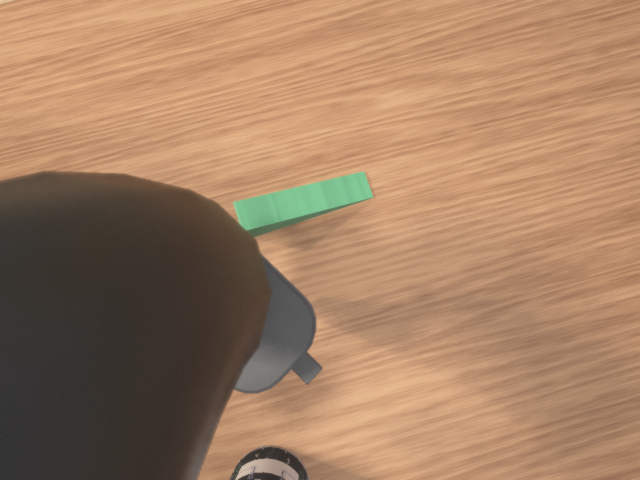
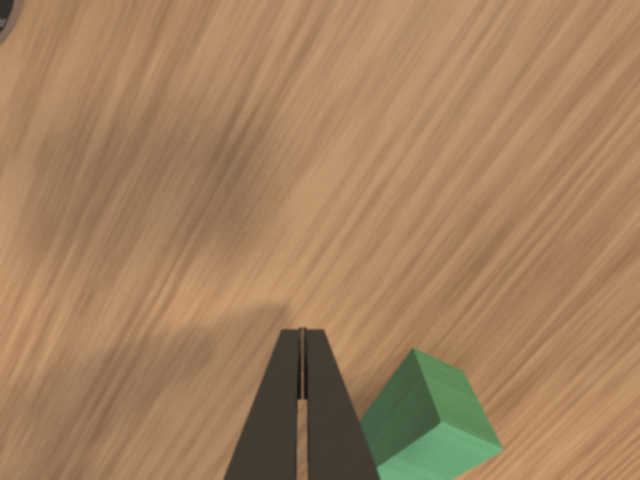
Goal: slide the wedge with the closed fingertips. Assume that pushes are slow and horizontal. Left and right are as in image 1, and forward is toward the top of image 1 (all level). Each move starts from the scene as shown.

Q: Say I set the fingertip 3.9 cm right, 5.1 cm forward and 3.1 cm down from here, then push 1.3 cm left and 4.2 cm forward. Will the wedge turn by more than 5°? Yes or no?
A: Yes

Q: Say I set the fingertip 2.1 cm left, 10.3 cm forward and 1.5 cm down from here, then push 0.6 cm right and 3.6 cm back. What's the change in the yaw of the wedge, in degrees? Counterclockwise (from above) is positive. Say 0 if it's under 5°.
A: 18
